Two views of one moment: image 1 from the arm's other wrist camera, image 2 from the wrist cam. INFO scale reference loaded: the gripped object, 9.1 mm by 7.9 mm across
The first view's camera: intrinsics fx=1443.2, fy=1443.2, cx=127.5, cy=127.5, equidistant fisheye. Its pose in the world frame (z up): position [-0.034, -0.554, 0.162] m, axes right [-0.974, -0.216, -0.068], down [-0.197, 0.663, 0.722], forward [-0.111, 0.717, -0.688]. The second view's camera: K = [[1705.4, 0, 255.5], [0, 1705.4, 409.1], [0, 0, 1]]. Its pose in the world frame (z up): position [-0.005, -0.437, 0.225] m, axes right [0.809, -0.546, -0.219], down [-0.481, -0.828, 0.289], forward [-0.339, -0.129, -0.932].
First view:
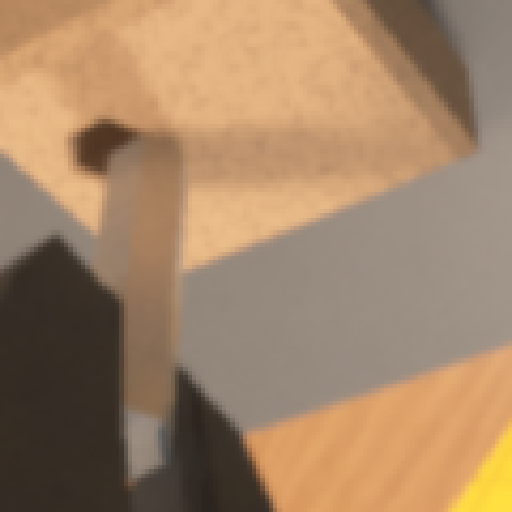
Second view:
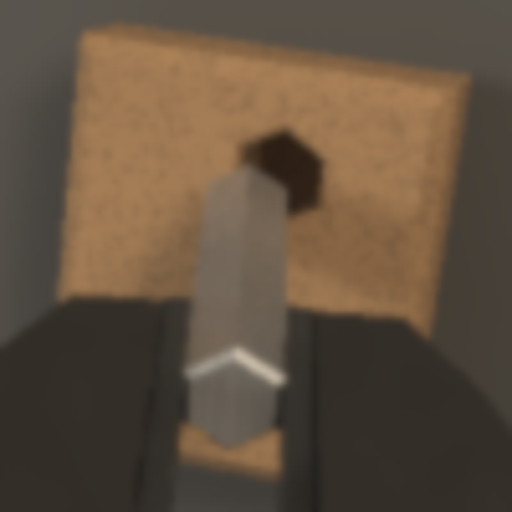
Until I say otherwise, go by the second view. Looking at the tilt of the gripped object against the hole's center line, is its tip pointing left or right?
Left

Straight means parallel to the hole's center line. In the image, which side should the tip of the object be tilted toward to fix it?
Right

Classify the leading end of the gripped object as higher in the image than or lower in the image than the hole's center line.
Lower

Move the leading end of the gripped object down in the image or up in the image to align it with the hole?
Up

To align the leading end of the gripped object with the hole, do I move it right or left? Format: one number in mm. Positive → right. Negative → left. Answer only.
+3

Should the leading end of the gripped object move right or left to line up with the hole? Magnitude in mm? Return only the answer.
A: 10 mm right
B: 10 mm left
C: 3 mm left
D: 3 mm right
D

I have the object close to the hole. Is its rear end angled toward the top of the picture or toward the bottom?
Bottom

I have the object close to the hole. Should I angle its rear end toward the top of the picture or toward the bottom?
Top
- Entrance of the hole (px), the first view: (111, 154)
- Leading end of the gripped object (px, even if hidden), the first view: (149, 167)
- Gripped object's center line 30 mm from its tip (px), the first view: (130, 346)
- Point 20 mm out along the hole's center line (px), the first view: (96, 304)
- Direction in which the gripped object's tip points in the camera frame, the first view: [0.07, -0.51, 0.86]
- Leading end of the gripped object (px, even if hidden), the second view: (245, 205)
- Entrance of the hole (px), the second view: (279, 178)
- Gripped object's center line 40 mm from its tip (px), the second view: (233, 384)
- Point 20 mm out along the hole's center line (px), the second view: (233, 214)
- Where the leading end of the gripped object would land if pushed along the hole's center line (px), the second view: (247, 203)
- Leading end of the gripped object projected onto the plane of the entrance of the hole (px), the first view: (150, 159)

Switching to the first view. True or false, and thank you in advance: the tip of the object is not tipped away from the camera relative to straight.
False

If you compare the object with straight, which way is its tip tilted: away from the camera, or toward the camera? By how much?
Away from the camera, 16 degrees
